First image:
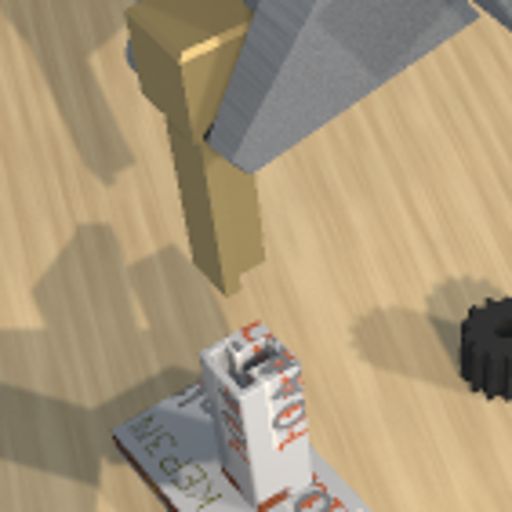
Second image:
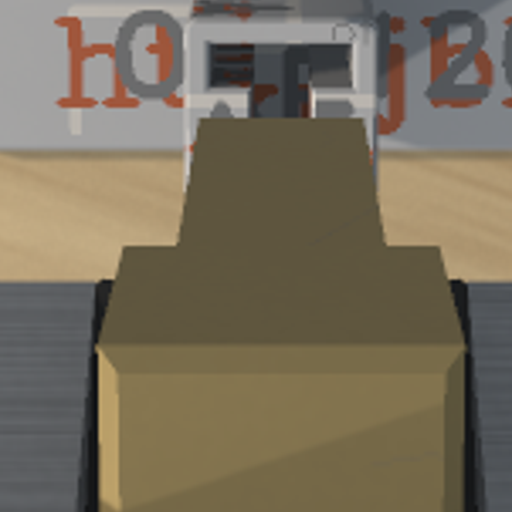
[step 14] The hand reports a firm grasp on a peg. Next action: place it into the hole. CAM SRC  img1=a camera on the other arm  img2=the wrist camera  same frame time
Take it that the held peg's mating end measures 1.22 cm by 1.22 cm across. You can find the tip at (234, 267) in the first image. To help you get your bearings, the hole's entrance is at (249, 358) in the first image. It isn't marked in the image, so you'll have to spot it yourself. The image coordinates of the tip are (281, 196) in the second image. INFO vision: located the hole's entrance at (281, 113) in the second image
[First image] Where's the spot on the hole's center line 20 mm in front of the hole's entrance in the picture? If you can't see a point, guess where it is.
(239, 292)
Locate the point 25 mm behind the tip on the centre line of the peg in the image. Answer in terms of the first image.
(218, 166)
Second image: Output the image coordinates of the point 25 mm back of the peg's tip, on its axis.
(281, 306)
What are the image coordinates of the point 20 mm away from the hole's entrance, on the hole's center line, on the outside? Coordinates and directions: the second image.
(281, 173)
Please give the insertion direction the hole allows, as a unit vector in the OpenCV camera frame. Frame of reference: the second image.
[0.00, -0.19, 0.98]
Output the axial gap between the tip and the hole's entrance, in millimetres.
27.0
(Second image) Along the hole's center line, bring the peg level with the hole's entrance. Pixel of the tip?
(281, 111)
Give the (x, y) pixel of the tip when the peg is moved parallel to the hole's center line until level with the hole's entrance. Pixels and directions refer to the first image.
(248, 358)
